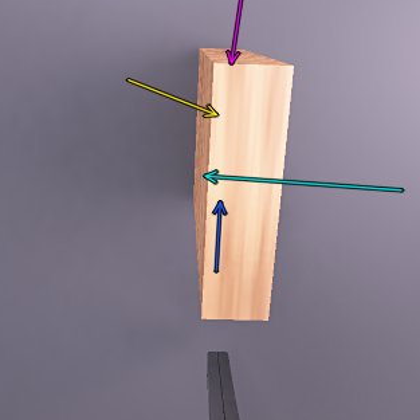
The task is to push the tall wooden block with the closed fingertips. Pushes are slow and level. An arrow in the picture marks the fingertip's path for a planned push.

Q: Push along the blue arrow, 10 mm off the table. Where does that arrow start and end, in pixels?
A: From [216, 271] to [220, 202]

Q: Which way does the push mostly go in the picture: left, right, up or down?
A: up

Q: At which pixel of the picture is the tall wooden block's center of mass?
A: [226, 155]

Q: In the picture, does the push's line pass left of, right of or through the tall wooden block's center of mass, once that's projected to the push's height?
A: Through it

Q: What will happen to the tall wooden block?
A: It slides along with almost no turn.
